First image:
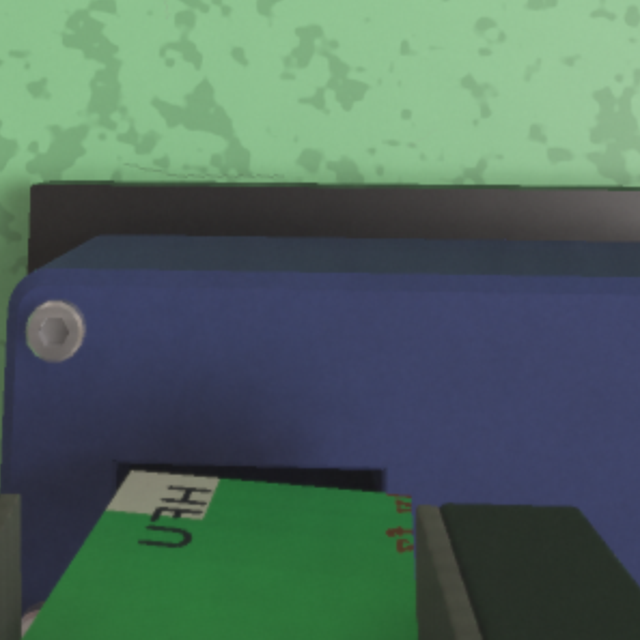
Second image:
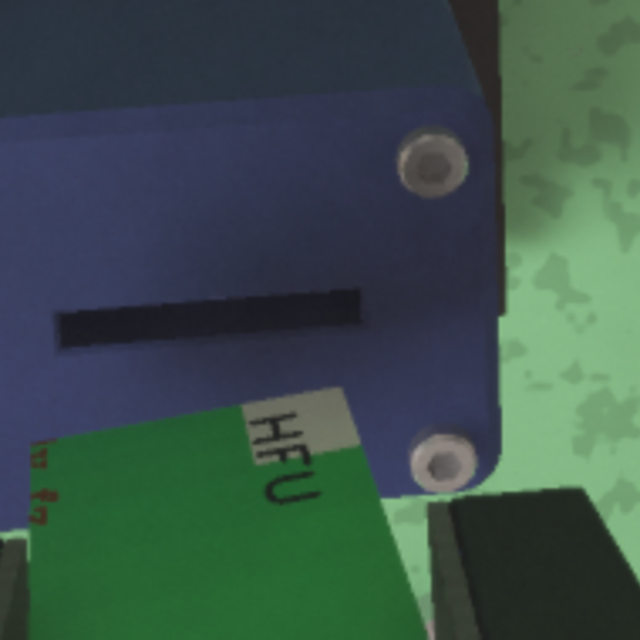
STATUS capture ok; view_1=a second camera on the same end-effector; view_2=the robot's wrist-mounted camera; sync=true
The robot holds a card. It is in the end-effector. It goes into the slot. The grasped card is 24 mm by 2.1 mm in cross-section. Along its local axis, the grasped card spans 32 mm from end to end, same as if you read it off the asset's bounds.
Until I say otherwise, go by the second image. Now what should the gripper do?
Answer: Tilt the card's back end 8° to the left and 5° further from the camera, pivoting on its leading end. Move the card 1.5 mm to the right and 2.7 mm nearer to the camera. Then guide it straight in.
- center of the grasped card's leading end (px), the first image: x=267, y=494
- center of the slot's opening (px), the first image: x=248, y=486
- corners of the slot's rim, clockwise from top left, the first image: x=116, y=464, x=382, y=471, x=383, y=509, x=115, y=502
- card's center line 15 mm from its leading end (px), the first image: x=236, y=600
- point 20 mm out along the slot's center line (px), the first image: x=242, y=598
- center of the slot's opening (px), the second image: x=211, y=321
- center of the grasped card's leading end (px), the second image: x=189, y=425
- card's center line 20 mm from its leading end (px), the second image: x=224, y=633
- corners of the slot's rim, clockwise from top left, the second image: x=57, y=315, x=362, y=291, x=363, y=327, x=60, y=351
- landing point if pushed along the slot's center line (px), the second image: x=192, y=350
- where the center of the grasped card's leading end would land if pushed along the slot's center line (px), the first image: x=267, y=458
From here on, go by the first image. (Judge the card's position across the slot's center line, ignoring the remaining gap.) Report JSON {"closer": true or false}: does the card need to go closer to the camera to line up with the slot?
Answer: {"closer": false}
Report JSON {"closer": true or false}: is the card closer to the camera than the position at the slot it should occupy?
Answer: {"closer": true}
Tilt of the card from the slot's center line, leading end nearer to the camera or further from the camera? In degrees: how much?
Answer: nearer, 5°
